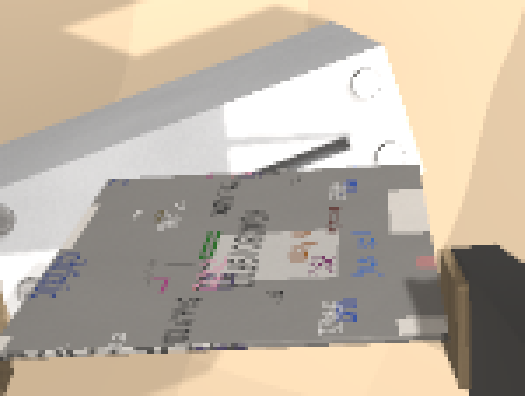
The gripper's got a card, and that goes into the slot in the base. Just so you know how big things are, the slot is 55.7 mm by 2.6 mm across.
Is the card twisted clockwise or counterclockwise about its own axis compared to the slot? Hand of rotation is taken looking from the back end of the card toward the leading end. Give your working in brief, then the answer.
Across its leading end, its midline runs from [117, 181] to [410, 166]
Matched to the slot, that would run from [126, 219] to [403, 127]
So it's rolled about 16° clockwise
Final answer: Clockwise
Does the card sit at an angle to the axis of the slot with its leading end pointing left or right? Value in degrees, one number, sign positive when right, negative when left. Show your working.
Leading end at [263, 173]
50 mm back along its center line: [240, 257]
If it were straight, that would be at [306, 238]
The difference has a component of 65.2 px left
At about 7.08 px/mm, that's 65.2 / 7.08 = 9.2 mm
Its back end leans asin(9.2 / 50) = 11° that way, so its leading end points right
Final answer: 11
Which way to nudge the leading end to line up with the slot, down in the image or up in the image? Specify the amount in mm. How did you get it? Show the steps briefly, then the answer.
Leading end at [263, 173], slot at [212, 194]
Gap along the axis ≈ 22.8 mm
Pushed straight in, it lands at [248, 152]
Its miss has a component of 41.6 px up in the image
Scale that way ≈ 5.23 px/mm
Offset = 41.6 / 5.23 = 8.0 mm
Final answer: 8.0 mm down
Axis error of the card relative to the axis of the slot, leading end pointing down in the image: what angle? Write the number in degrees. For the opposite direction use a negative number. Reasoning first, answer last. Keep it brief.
Leading end at [263, 173]
50 mm back along its center line: [240, 257]
If it were straight, that would be at [306, 238]
The difference has a component of 18.8 px down in the image
At about 6.95 px/mm, that's 18.8 / 6.95 = 2.7 mm
Its back end leans asin(2.7 / 50) = 3° that way, so its leading end points up in the image
Final answer: -3
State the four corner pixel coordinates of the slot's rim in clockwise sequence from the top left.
[72, 240], [346, 136], [351, 149], [77, 252]
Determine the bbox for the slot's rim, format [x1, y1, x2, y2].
[72, 136, 351, 252]
